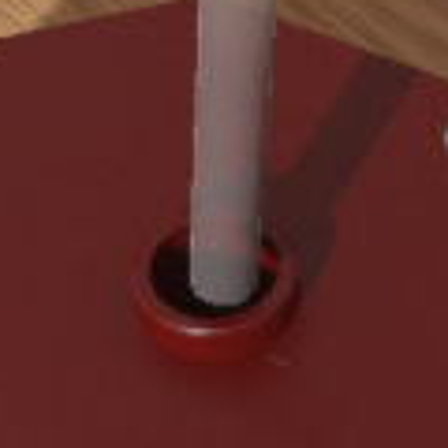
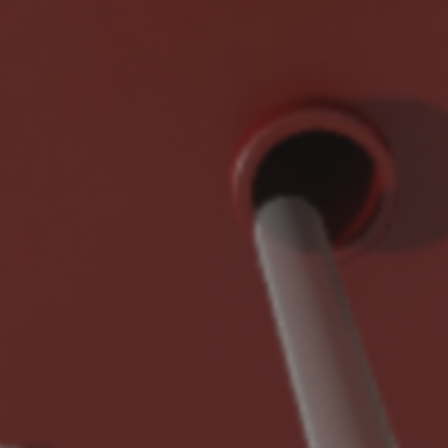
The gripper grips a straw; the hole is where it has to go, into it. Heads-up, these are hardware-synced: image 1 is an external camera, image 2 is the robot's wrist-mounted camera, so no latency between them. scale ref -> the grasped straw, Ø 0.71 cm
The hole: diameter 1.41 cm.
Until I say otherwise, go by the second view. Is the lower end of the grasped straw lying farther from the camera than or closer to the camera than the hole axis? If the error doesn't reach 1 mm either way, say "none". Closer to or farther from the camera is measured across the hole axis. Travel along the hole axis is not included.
Farther

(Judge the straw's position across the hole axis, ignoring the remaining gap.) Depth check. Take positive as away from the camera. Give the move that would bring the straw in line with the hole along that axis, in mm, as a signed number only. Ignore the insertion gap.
-2

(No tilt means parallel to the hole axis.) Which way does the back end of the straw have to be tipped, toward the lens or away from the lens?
Toward the lens
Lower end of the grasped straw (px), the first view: (223, 279)
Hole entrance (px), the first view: (214, 266)
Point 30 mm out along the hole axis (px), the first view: (189, 64)
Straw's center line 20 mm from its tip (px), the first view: (230, 142)
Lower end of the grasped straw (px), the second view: (287, 226)
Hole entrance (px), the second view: (317, 192)
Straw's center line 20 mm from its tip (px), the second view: (316, 323)
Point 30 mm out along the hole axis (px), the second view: (344, 312)
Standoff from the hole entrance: 3 mm
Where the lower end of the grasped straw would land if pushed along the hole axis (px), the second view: (286, 216)
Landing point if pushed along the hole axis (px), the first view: (225, 296)

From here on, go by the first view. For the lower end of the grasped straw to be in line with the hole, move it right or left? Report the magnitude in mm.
1 mm left

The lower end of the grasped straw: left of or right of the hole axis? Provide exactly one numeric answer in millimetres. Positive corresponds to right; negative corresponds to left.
1
